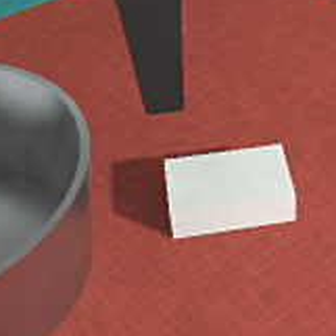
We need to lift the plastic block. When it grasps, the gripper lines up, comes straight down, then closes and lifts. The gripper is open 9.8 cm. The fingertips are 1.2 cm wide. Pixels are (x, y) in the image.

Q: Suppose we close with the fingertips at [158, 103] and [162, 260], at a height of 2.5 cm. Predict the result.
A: The fingers miss it, and close on air.
